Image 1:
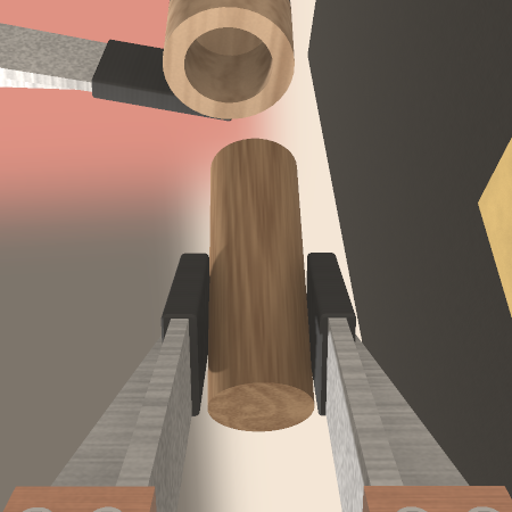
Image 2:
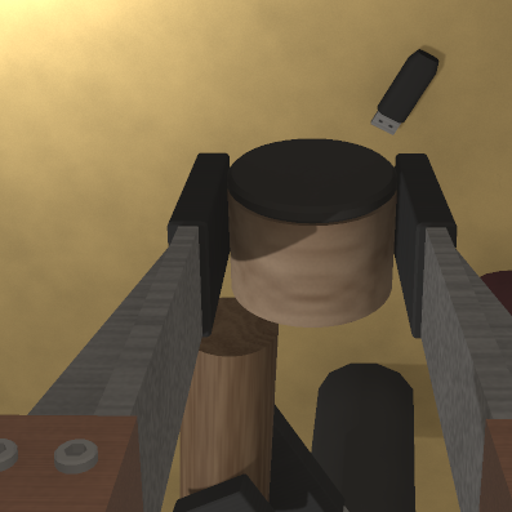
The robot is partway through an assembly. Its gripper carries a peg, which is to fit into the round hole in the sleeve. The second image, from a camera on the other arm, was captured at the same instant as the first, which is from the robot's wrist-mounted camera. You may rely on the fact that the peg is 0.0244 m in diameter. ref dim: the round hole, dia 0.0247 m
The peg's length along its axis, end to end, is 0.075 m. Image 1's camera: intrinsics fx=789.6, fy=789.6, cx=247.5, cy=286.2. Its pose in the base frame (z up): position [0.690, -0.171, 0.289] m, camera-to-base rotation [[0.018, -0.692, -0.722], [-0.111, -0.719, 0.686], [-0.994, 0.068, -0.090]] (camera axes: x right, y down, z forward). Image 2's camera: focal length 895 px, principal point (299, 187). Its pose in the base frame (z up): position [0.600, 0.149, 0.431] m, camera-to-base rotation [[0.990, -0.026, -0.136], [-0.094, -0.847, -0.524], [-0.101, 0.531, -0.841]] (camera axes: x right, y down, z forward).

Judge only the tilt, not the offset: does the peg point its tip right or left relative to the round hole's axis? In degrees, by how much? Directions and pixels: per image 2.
Right, 3 degrees

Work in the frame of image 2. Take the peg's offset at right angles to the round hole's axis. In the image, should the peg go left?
No

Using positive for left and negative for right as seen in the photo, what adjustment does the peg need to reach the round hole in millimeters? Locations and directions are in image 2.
-19.7 mm

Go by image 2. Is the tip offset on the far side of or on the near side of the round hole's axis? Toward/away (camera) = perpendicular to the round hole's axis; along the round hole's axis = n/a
Far side

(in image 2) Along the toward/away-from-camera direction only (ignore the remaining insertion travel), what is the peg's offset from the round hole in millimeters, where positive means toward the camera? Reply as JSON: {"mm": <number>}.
{"mm": -10.5}

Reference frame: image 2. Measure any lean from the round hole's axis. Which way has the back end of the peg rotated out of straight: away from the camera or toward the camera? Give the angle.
Away from the camera, 2°

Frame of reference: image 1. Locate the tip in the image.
(253, 170)

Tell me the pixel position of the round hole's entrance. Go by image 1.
(228, 66)

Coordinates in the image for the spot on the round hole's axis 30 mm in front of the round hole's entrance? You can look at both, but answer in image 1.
(226, 137)

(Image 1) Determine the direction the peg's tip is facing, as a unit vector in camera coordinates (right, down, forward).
[-0.02, -0.81, 0.58]

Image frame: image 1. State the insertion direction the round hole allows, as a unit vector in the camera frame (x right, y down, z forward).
[0.00, -0.78, 0.63]

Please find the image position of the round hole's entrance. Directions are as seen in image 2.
(311, 281)

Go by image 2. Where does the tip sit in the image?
(229, 325)

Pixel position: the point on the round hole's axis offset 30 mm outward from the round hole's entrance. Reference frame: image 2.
(311, 386)

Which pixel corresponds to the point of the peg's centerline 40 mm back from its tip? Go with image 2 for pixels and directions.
(226, 447)

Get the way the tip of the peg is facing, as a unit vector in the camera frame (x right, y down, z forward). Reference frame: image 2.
[0.06, -0.89, -0.46]

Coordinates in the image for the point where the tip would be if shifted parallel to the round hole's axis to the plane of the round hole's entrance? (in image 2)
(226, 259)

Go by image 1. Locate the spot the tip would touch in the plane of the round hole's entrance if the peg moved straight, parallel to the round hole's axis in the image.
(253, 127)

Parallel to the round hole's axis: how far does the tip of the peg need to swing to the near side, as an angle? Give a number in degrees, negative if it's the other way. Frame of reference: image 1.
-4

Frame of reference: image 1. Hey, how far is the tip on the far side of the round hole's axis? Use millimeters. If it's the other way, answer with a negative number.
21.1
